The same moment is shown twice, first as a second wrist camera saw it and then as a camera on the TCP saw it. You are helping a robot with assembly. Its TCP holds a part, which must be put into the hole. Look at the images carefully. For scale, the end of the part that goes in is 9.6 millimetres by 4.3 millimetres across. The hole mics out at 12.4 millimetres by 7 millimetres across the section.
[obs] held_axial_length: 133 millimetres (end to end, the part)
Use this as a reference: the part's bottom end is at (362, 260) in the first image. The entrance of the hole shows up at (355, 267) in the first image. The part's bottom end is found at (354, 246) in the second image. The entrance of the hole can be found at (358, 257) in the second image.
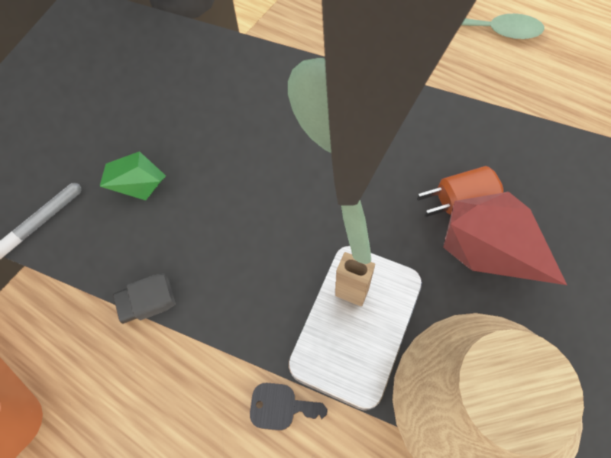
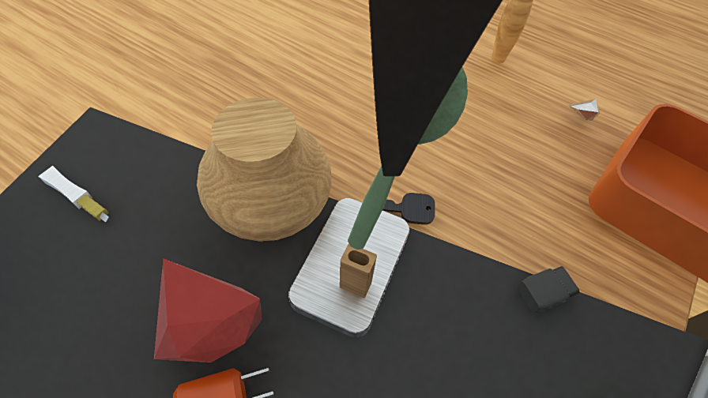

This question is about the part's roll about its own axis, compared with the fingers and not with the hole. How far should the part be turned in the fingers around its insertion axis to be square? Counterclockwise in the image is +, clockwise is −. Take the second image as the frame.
25°
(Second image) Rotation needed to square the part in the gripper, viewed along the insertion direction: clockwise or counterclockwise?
Counterclockwise
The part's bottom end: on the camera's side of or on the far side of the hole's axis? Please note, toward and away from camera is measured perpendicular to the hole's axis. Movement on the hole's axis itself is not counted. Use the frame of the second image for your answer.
far side
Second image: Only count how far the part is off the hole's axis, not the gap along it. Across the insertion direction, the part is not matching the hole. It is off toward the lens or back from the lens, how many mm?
Back from the lens, 0.9 mm.
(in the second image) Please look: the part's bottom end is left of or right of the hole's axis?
left
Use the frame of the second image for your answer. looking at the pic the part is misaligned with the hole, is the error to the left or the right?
to the left
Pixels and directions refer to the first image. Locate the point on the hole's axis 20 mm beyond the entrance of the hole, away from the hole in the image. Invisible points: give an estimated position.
(358, 252)
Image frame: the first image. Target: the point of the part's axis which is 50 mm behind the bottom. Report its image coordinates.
(353, 213)
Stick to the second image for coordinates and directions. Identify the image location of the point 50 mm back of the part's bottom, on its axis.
(375, 198)
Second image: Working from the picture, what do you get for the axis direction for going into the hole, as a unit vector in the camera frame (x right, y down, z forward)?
[-0.04, 0.53, 0.85]
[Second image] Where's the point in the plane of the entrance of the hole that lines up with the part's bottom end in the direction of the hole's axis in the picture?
(353, 255)
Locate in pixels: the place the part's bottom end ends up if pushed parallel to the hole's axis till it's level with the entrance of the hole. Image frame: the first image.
(361, 269)
